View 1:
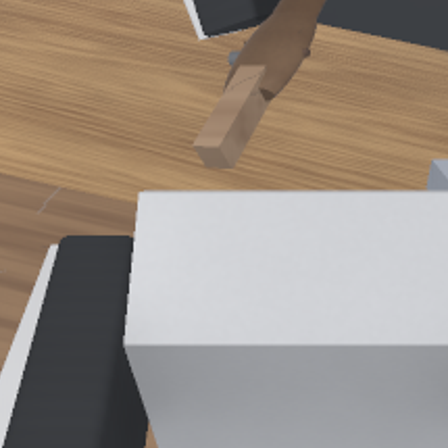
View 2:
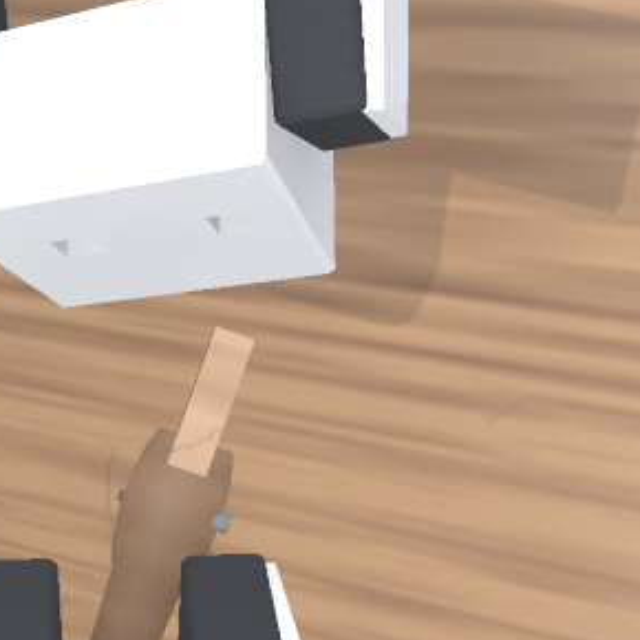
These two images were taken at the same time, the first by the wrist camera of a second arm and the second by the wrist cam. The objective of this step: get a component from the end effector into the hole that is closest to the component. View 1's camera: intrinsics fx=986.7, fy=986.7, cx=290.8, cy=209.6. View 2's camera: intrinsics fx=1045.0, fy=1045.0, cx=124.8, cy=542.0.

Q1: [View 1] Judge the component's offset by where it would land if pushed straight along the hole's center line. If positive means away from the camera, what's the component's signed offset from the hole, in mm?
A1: -1.0 mm

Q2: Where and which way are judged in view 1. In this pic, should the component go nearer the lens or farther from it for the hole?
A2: Farther

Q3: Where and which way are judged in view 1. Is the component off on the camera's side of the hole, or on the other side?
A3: the camera's side

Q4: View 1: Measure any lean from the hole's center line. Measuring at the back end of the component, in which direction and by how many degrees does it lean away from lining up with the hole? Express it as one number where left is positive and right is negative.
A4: -22°

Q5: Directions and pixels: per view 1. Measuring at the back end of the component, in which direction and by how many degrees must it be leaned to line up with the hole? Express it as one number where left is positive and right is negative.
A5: +22°

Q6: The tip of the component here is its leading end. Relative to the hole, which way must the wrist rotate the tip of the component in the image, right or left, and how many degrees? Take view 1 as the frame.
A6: Right, 22 degrees
